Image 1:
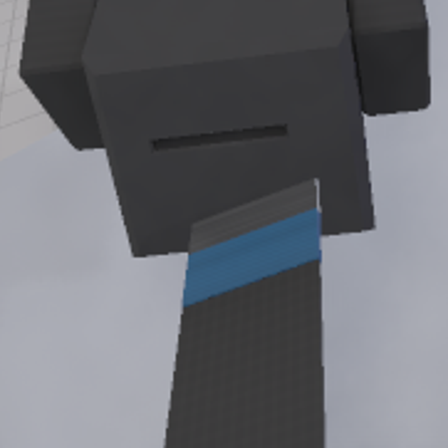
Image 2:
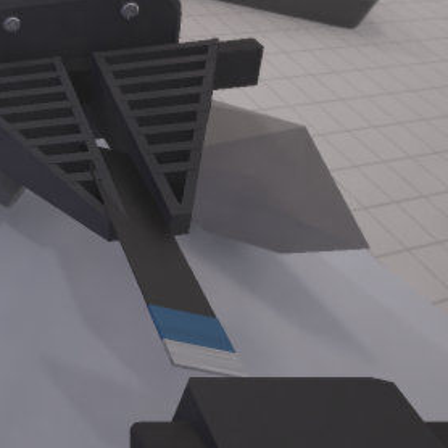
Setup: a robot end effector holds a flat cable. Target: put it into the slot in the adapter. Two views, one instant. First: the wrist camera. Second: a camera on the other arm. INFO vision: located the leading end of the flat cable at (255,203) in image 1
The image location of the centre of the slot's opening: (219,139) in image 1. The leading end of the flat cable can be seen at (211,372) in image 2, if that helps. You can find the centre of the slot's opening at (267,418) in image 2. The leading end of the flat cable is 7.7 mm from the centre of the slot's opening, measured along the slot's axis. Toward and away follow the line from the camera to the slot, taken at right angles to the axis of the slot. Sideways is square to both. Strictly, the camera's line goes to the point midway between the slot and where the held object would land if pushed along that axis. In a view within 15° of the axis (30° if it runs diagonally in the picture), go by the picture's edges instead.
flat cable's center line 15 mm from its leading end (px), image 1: (248,333)
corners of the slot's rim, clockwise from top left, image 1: (151,142), (285,126), (287,137), (154,152)
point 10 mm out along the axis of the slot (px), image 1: (213,213)
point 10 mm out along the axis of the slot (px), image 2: (229,351)
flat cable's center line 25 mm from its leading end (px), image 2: (147,240)
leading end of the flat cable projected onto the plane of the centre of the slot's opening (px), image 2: (238,425)
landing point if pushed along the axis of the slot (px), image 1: (256,147)
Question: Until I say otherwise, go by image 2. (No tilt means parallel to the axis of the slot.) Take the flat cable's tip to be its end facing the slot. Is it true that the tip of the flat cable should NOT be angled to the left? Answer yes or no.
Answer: yes
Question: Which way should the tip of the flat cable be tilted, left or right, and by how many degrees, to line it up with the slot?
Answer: Right, 2 degrees
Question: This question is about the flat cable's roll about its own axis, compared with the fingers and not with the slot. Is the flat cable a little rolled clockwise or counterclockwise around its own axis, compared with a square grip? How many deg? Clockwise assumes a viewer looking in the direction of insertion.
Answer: 26 deg counterclockwise
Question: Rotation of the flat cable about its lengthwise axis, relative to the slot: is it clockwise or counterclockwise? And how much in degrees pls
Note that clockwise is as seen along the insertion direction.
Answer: 17 deg counterclockwise
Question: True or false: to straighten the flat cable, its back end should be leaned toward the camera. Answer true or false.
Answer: false
